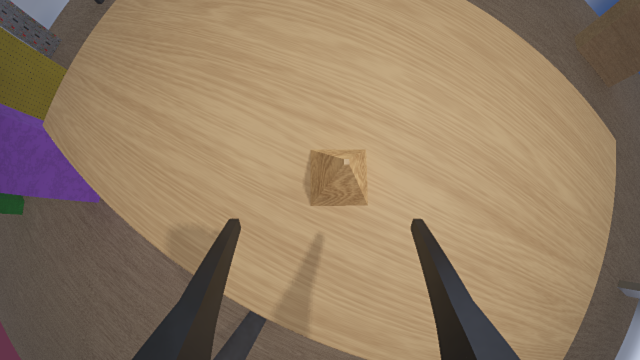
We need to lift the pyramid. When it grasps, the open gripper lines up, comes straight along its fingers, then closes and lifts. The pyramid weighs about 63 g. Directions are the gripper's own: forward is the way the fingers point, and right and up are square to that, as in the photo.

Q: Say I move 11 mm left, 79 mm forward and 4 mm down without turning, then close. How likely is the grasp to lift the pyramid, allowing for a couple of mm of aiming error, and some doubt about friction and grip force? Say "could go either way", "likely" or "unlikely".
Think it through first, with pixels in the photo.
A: Open fingertips: [254, 158] and [368, 158]
Their height above the table: 65 mm
Way in: clear.
The fingers overlap it by 18 mm from their tips.
Width at the pads: 17 mm
Once gripped, the pads press on it about 20° from head-on.
Weight: about 63 g
Center of mass: [340, 174]
The pads can hold that.
Answer: likely
